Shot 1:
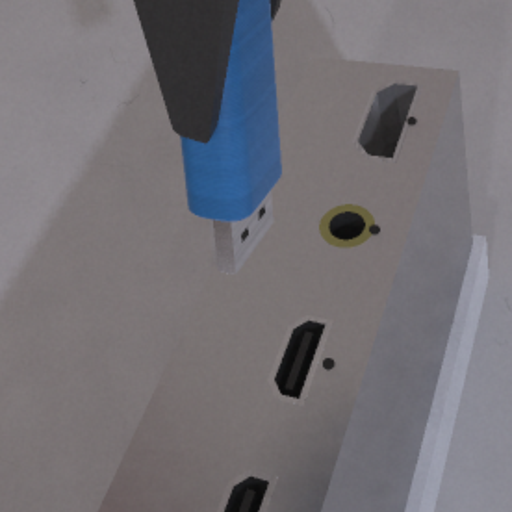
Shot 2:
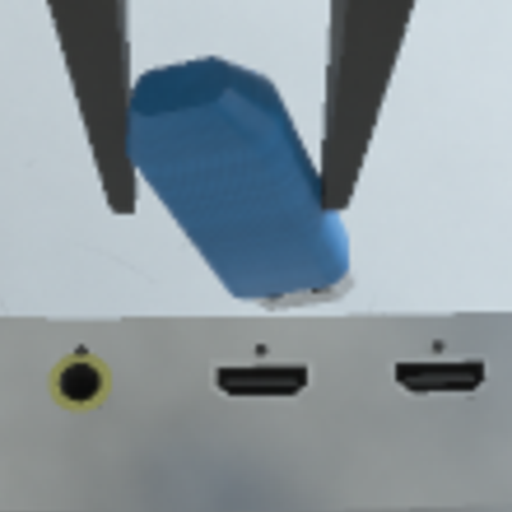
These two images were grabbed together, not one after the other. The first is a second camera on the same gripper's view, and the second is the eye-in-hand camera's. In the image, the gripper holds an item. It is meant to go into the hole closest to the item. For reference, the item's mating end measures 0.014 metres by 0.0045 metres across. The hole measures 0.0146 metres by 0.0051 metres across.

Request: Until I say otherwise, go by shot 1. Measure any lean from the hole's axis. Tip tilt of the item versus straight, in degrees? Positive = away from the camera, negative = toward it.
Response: -16°
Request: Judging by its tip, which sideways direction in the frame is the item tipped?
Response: Left
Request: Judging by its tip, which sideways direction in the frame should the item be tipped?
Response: Right
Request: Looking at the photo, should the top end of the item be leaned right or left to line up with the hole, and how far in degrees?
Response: Left, 10°
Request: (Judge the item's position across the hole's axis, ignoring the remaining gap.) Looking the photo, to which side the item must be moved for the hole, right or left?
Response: Right
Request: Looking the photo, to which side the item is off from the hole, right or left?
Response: Left
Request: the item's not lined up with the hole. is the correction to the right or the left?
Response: to the right
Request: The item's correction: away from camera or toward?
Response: Away from the camera.
